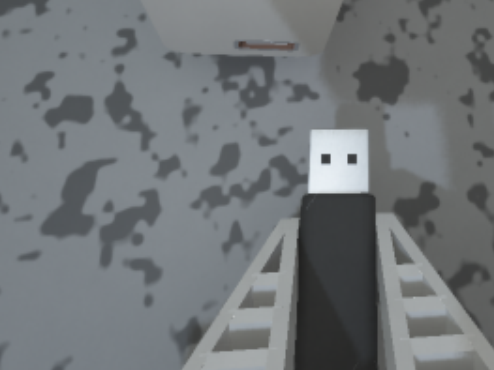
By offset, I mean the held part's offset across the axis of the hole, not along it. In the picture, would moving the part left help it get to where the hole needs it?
Yes
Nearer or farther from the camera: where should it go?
farther
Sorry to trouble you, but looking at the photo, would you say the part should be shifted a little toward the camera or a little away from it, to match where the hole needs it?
away
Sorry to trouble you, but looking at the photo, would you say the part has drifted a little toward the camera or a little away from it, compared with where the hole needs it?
toward
